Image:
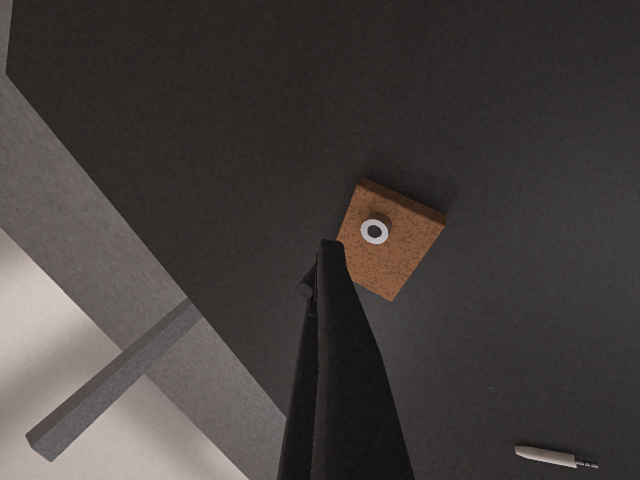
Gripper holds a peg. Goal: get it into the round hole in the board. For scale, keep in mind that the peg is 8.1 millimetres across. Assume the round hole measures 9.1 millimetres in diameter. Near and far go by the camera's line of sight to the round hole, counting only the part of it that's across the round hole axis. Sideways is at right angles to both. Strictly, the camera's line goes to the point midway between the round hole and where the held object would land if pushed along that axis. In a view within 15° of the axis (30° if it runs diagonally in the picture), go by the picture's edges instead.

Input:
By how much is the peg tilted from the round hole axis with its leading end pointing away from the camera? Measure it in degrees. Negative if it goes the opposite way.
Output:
4
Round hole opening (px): x=374, y=231
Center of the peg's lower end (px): x=337, y=246
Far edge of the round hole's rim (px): x=370, y=236
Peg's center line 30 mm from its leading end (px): x=313, y=278
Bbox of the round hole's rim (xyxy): [367, 225, 381, 238]
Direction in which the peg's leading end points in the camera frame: [0.42, -0.47, 0.78]
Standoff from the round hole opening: 0.0297 m
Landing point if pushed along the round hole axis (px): x=355, y=221
